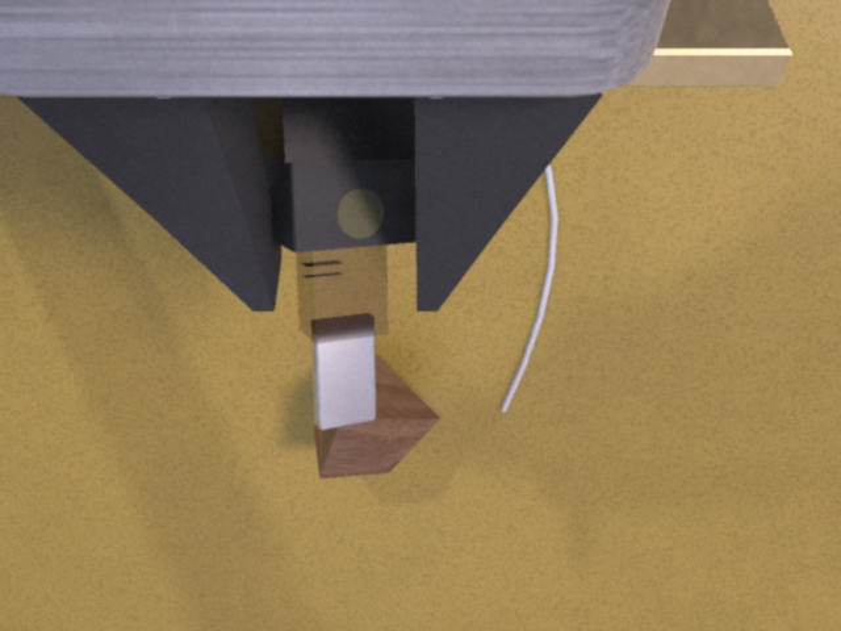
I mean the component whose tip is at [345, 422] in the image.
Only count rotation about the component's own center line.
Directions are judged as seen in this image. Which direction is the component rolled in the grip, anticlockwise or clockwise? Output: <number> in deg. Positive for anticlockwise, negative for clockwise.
26.2
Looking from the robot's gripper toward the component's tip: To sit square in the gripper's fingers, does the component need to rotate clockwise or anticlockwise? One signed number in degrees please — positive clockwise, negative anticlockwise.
26.2
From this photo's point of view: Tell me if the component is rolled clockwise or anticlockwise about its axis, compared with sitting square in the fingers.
anticlockwise
